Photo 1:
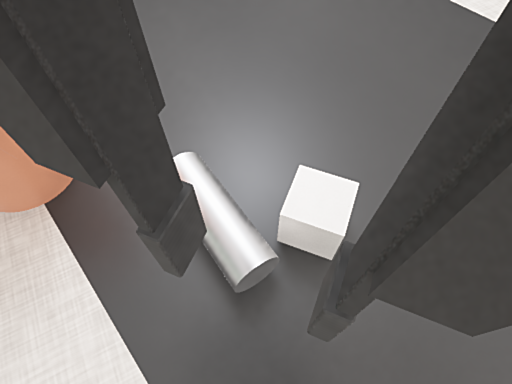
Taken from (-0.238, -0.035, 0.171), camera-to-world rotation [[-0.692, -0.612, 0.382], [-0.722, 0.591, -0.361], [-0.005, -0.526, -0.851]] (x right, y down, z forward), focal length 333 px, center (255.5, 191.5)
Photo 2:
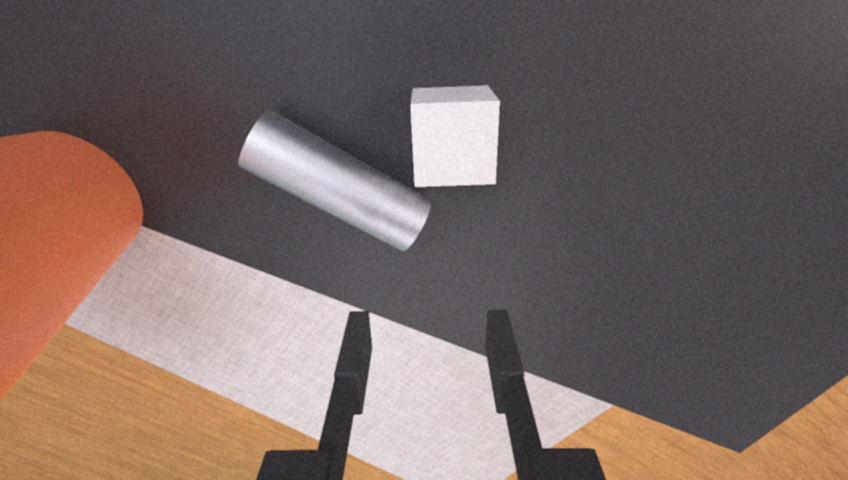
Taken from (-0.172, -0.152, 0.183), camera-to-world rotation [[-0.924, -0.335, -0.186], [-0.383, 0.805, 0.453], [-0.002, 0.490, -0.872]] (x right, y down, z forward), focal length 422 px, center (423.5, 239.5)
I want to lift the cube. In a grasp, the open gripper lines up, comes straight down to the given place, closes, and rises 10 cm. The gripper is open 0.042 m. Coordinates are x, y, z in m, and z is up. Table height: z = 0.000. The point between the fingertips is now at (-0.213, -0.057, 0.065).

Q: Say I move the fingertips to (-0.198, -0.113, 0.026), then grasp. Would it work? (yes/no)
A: yes

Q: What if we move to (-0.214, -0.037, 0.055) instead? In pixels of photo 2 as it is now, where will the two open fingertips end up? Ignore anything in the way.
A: (360, 349) and (463, 348)

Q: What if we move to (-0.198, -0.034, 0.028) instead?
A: (332, 300) and (424, 299)

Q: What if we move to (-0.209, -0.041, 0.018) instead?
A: (363, 284) and (451, 283)

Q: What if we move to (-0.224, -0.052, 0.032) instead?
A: (400, 294) and (494, 294)
